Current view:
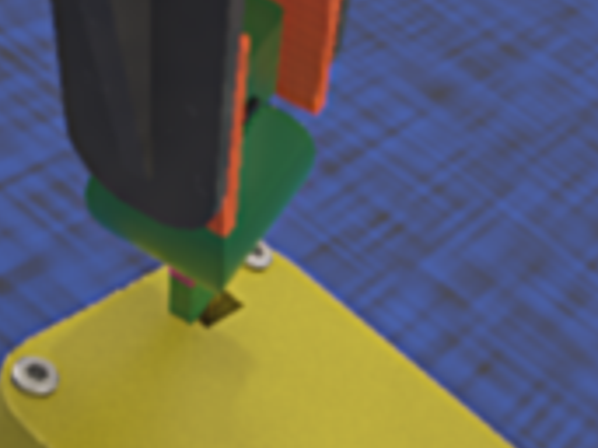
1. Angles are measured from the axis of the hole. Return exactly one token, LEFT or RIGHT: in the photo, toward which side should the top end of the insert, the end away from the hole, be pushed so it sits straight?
RIGHT
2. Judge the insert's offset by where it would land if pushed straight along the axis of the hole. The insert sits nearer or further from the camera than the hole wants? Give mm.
Nearer, 2 mm.
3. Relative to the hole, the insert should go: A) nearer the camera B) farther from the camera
B
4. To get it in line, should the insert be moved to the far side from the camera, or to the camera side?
To the far side from the camera, 2 mm.
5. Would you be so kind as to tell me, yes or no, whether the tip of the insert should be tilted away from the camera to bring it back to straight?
No
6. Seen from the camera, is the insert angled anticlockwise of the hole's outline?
Yes
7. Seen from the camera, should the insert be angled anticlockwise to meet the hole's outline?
No
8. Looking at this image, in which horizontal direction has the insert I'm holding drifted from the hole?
To the left.
